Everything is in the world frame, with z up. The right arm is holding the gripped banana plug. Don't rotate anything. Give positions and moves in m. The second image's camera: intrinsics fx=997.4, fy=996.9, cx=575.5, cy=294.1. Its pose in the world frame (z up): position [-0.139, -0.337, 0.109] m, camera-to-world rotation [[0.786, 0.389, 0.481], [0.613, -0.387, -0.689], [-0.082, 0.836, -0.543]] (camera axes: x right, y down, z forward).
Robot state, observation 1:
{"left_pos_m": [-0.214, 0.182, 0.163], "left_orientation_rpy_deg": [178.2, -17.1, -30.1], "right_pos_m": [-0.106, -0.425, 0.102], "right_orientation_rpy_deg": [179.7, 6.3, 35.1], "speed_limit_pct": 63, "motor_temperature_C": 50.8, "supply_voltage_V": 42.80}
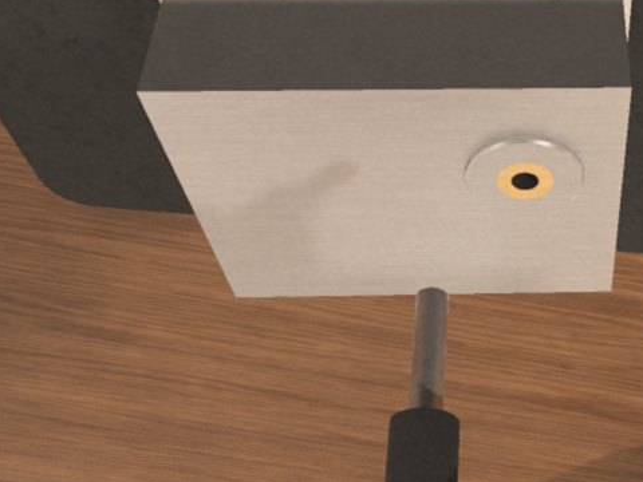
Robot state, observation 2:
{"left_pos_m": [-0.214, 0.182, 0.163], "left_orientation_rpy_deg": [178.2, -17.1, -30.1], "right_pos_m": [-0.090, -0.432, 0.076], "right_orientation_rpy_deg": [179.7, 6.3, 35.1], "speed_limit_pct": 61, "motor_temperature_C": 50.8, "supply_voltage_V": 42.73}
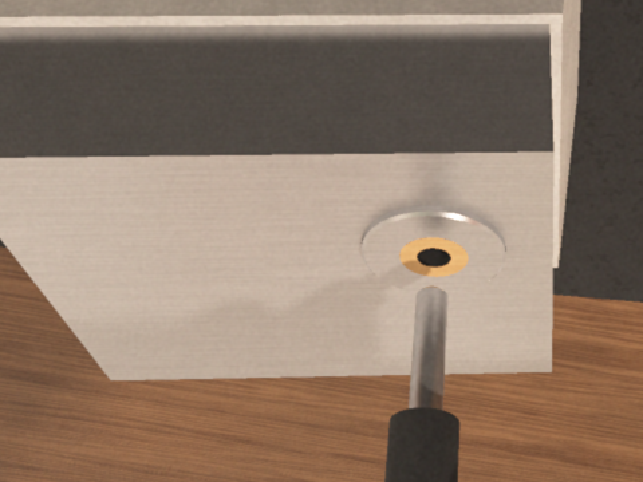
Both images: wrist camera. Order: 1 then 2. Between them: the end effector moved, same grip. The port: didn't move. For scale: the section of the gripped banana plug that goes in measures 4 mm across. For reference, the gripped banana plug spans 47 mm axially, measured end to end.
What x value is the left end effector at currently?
-0.214 m
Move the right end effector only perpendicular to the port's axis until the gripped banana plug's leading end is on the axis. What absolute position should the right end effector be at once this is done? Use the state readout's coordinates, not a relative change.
[-0.090, -0.432, 0.076]
